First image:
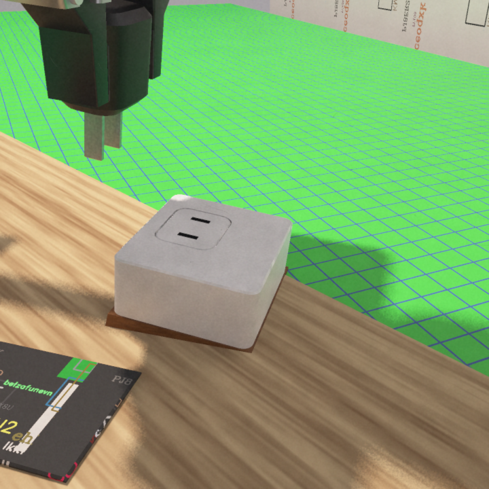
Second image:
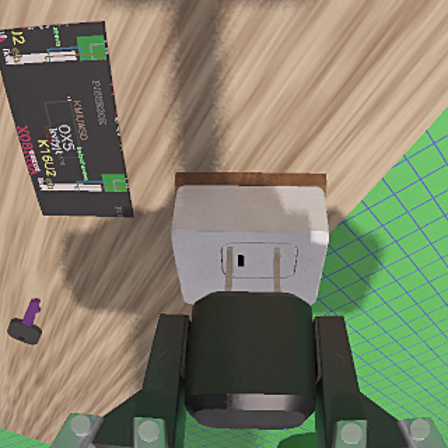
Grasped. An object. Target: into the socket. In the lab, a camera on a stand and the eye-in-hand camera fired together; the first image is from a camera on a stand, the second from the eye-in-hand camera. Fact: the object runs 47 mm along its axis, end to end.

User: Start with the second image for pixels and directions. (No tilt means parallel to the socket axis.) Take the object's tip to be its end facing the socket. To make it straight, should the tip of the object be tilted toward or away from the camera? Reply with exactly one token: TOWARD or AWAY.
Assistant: AWAY

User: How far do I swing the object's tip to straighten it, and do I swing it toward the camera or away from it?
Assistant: 2°, away from the camera

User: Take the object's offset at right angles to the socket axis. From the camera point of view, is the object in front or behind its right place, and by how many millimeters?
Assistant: In front, 33.6 mm

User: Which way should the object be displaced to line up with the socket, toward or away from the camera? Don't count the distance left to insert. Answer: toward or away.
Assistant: away

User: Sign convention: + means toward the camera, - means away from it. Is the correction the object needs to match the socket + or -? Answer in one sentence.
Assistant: The correction is -.

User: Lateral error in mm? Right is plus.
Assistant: -1.8 mm

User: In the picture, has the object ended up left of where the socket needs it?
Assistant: Yes
